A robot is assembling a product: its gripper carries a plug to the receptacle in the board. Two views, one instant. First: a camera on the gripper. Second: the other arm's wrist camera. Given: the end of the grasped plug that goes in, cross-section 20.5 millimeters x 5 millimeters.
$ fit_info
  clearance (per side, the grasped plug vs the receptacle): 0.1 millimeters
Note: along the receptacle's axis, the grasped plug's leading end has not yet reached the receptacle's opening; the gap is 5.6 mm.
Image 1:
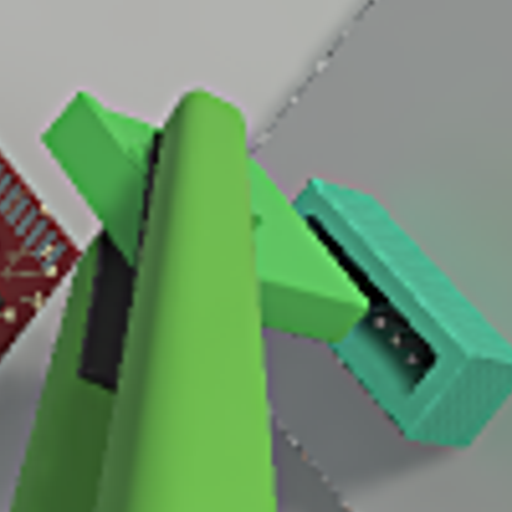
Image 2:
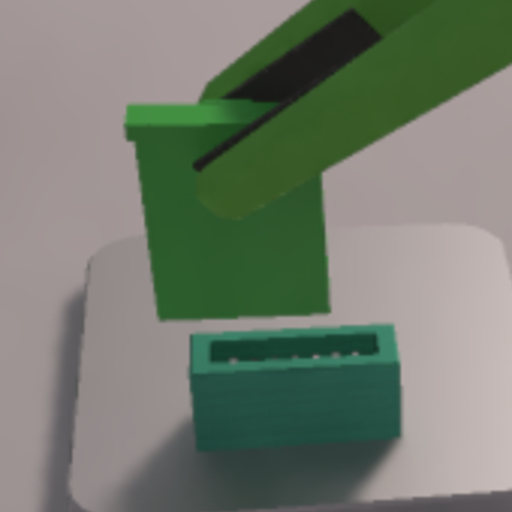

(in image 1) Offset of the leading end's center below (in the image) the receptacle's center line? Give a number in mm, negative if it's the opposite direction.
-3

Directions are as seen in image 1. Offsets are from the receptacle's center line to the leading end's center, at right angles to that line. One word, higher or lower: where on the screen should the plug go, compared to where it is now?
lower

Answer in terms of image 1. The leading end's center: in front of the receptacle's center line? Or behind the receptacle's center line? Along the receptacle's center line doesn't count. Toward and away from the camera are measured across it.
Behind

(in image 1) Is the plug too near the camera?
No
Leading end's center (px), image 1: (295, 249)
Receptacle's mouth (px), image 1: (356, 302)
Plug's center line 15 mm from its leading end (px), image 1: (201, 222)
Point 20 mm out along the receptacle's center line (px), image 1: (237, 273)
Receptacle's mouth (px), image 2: (294, 347)
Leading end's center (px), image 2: (245, 308)
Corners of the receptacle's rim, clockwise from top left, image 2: (208, 341), (376, 332), (379, 354), (208, 363)
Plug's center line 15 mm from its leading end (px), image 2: (234, 201)
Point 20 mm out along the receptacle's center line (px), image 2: (285, 207)
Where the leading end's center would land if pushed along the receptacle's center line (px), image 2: (248, 347)
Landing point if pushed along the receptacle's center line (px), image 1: (326, 258)

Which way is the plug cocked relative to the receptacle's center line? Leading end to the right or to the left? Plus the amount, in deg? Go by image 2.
1° right

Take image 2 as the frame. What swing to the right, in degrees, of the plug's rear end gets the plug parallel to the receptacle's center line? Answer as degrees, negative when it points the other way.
1

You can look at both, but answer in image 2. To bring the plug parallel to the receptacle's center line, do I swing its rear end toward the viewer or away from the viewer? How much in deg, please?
0°
